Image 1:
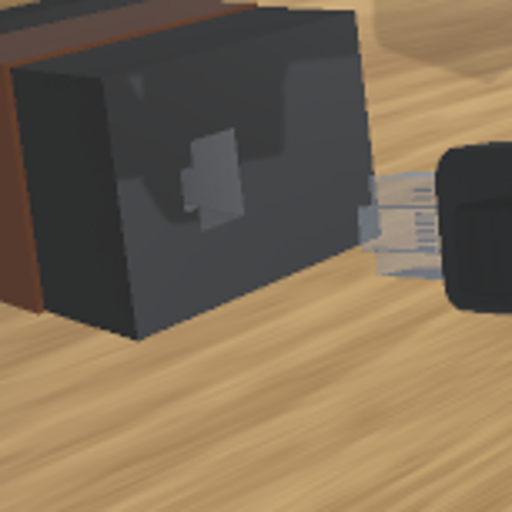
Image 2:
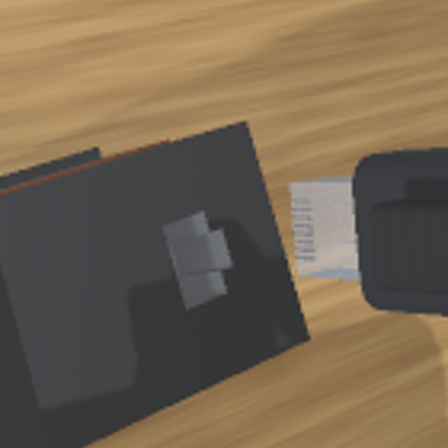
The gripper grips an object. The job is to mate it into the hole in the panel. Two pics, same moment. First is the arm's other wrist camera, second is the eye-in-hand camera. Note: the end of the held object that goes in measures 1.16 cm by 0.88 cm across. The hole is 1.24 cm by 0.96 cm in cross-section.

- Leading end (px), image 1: [392, 222]
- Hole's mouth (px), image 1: [217, 179]
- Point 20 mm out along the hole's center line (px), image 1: [314, 196]
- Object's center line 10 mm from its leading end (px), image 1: [448, 224]
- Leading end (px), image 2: [311, 225]
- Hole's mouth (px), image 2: [195, 259]
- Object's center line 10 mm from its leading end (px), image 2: [365, 227]
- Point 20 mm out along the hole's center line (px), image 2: [273, 247]
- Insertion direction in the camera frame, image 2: [-0.63, 0.26, 0.73]
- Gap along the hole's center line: 32.0 mm
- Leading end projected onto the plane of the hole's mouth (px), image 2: [180, 248]
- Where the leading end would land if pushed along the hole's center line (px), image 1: [230, 191]
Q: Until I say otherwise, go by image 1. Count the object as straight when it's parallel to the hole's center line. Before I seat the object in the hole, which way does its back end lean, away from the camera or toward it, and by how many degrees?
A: Toward the camera, by 5.0 degrees.
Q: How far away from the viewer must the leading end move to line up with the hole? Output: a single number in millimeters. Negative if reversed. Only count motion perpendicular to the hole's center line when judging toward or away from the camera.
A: -2.5
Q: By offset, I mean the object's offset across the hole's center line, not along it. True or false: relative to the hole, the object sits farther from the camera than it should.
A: True
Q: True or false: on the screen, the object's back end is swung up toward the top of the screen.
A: True
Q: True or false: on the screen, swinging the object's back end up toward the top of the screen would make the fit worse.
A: True
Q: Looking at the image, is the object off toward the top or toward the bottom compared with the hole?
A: It's off toward the bottom of the image.
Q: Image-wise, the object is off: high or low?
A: Low
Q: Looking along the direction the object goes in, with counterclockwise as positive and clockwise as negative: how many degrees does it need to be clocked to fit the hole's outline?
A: 9.1°
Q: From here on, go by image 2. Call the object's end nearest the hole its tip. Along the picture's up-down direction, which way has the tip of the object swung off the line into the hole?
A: Upward
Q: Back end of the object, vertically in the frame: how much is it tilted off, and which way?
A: 7.1°, down
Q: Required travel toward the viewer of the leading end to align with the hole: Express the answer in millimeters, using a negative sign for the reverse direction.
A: -2.1
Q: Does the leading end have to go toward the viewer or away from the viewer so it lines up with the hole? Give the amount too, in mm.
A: 2.1 mm away
